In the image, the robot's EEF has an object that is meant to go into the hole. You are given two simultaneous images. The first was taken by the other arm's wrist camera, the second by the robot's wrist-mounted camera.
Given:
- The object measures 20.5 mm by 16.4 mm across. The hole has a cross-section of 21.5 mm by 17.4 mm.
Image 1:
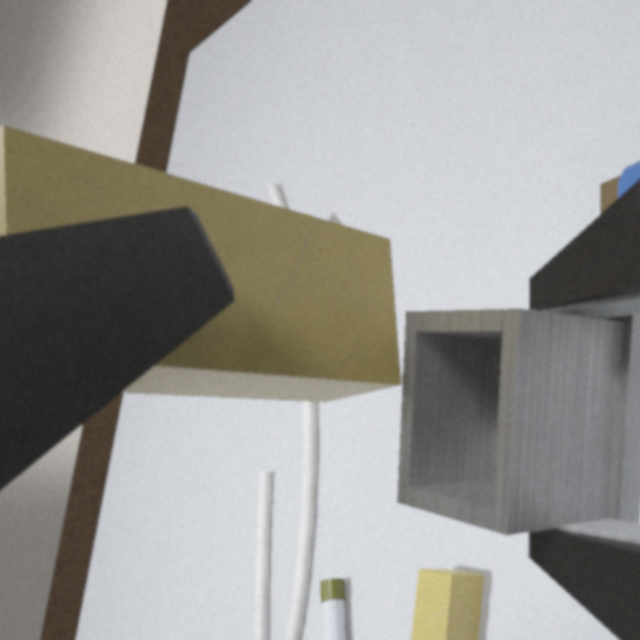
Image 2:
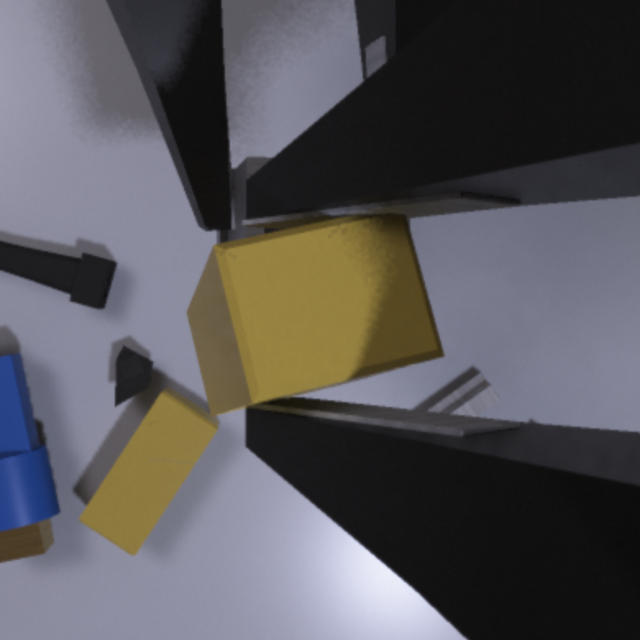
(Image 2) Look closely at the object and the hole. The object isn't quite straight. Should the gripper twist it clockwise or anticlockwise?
clockwise
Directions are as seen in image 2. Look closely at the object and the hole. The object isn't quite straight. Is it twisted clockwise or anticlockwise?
anticlockwise
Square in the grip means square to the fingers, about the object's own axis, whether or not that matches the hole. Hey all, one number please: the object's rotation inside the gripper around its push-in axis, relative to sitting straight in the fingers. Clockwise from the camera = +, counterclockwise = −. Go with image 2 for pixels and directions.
-12.8°
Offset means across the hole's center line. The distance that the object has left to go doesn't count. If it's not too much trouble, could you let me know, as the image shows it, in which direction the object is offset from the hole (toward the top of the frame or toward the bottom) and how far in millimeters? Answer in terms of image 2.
Toward the bottom of the frame, 18.9 mm
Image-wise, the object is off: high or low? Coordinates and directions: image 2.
Low
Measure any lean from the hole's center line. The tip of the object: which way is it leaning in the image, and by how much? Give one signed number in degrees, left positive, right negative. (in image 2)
-2.4°
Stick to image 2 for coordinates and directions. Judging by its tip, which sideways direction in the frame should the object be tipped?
Left
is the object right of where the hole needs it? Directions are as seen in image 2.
no
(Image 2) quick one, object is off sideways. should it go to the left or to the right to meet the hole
to the right
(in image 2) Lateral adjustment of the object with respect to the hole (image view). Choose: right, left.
Right
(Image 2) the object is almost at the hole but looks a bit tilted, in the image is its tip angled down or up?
its tip is angled down.
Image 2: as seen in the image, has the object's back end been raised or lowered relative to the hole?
it's been raised.
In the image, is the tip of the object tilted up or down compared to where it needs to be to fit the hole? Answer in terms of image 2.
down
